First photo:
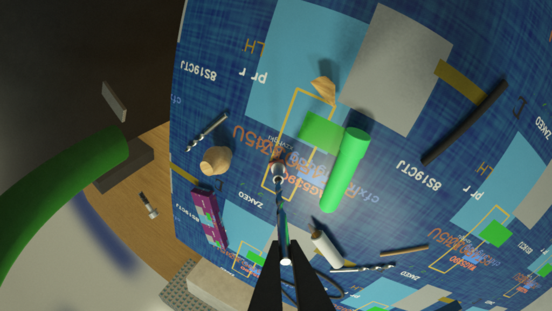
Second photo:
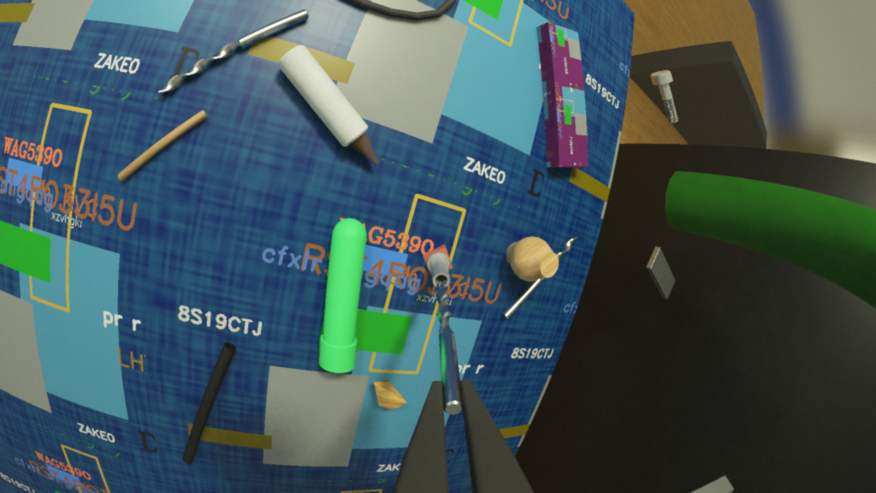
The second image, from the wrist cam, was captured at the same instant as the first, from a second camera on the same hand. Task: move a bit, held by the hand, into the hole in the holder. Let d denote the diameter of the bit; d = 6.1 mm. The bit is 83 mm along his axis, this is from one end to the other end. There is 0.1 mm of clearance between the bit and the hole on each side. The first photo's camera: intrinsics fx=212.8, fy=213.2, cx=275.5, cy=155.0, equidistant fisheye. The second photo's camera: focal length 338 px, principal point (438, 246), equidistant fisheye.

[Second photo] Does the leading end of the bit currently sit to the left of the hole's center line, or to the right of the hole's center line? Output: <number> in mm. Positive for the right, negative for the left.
0

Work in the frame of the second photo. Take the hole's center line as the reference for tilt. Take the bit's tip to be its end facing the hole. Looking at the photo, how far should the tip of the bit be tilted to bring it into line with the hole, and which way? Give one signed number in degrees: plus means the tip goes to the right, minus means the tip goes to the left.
-2°
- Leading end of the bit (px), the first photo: (278, 182)
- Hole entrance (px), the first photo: (278, 180)
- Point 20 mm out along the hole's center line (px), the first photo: (278, 192)
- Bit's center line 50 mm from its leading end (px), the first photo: (281, 220)
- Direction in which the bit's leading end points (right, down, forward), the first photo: [-0.03, -0.35, 0.94]
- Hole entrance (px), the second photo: (441, 280)
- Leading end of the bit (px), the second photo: (441, 283)
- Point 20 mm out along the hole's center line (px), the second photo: (444, 299)
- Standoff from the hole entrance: 4 mm
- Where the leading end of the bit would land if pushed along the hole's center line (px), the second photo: (441, 280)
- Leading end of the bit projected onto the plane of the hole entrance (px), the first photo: (278, 180)
